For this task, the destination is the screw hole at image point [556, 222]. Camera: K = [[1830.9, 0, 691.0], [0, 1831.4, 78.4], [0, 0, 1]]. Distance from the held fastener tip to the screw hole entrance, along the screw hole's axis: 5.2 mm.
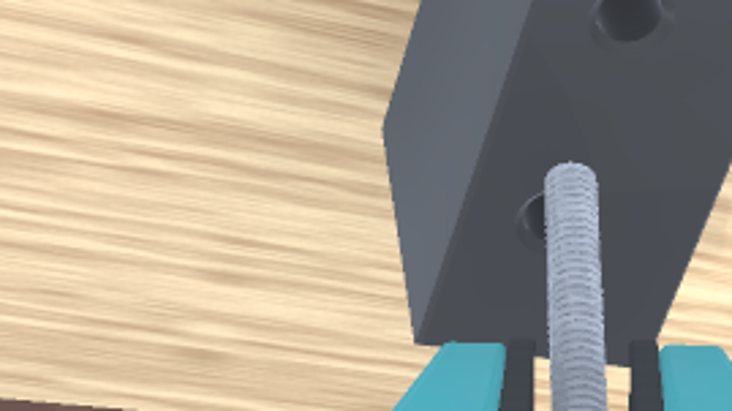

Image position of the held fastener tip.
[570, 178]

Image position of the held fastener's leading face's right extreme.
[595, 175]

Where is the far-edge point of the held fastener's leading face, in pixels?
[575, 195]

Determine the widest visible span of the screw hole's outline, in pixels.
63

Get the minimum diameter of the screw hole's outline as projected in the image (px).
48

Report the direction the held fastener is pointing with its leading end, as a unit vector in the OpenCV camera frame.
[-0.08, -0.68, 0.73]

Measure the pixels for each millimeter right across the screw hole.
10.0

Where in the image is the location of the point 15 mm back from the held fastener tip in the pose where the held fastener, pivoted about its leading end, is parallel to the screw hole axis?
[599, 279]

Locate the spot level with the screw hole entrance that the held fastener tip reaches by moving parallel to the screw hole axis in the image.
[561, 147]

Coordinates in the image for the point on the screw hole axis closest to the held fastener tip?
[564, 254]

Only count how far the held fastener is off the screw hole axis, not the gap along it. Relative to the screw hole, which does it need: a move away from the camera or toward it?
away

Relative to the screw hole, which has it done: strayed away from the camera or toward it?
toward

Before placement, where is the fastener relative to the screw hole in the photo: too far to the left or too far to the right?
It's too far to the right.

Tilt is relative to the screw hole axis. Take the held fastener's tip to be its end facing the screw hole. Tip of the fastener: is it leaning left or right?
Right.

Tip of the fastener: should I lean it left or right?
Left.

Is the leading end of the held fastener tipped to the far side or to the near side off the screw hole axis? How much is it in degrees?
7 deg to the near side

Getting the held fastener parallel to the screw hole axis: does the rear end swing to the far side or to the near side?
near side
